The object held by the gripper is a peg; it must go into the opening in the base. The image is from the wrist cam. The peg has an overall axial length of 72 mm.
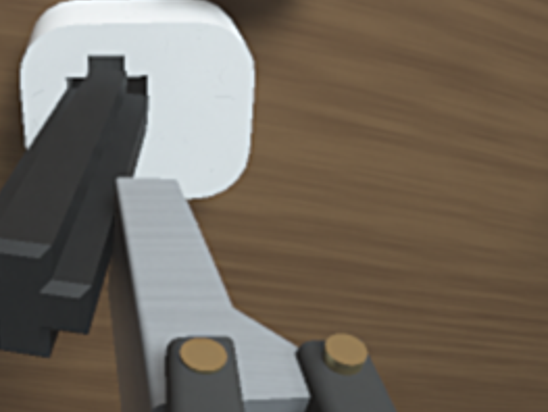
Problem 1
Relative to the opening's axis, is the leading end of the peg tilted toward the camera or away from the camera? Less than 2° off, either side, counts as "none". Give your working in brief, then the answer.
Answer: Leading end at (108, 106)
50 mm back along its center line: (56, 220)
If it were straight, that would be at (108, 238)
The difference has a component of 15.4 px toward the camera
At about 5.67 px/mm, that's 15.4 / 5.67 = 2.7 mm
Its tail end leans asin(2.7 / 50) = 3° that way, so its leading end points away from the camera
Answer: away
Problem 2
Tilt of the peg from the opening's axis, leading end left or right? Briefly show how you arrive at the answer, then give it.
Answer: Leading end at (108, 106)
50 mm back along its center line: (56, 220)
If it were straight, that would be at (108, 238)
The difference has a component of 51.6 px left
At about 6.76 px/mm, that's 51.6 / 6.76 = 7.6 mm
Its tail end leans asin(7.6 / 50) = 9° that way, so its leading end points right
Answer: right
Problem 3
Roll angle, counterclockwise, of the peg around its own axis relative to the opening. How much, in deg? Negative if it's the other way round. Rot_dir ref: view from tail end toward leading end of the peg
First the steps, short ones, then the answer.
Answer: Across its leading end, its midline runs from (73, 103) to (143, 110)
Matched to the opening, that would run from (73, 105) to (143, 108)
So it's rolled about 4° clockwise
Answer: -4
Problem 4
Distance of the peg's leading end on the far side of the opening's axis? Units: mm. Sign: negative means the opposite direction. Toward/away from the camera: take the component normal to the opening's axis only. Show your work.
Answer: Leading end at (108, 106), opening at (107, 93)
Gap along the axis ≈ 7.3 mm
Pushed straight in, it lands at (107, 93)
Its miss has a component of 0.7 px away from the camera
Scale that way ≈ 4.2 px/mm
Offset = 0.7 / 4.2 = 0.2 mm
Answer: 0.2
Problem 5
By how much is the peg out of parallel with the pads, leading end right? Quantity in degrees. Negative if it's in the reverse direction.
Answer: 13
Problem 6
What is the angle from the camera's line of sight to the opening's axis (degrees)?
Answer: 22
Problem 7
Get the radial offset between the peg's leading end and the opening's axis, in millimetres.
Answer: 0.2
